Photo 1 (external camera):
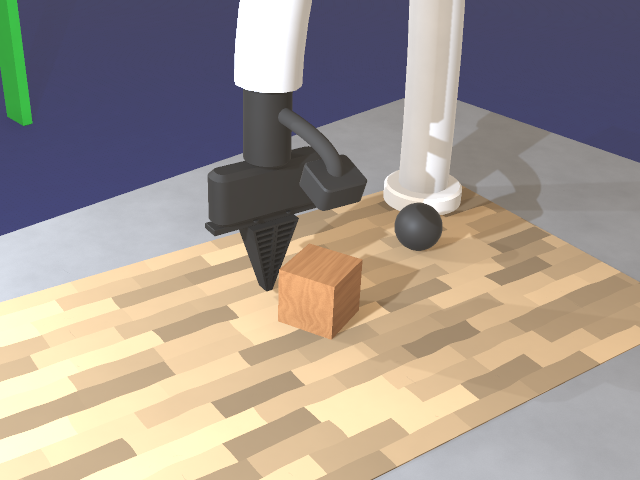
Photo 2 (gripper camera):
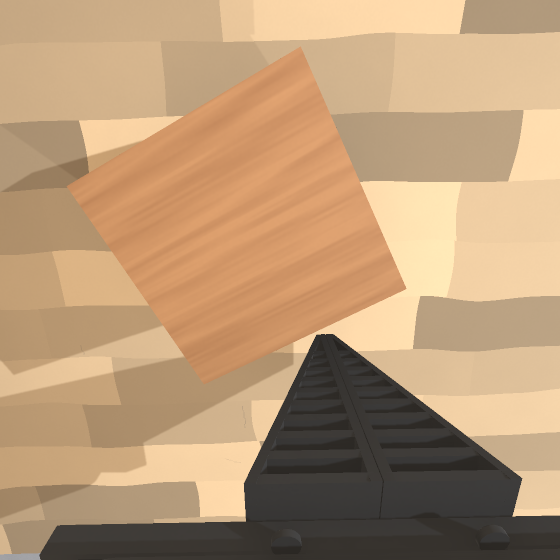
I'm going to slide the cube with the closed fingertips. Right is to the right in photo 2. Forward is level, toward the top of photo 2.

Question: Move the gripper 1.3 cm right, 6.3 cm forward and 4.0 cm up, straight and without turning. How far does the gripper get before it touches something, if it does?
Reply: About 2.4 cm

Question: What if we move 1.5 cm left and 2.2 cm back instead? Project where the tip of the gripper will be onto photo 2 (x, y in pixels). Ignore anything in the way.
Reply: (286, 397)

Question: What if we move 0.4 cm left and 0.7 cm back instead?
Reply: (313, 365)

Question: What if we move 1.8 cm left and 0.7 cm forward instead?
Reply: (277, 333)

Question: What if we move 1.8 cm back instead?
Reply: (322, 389)
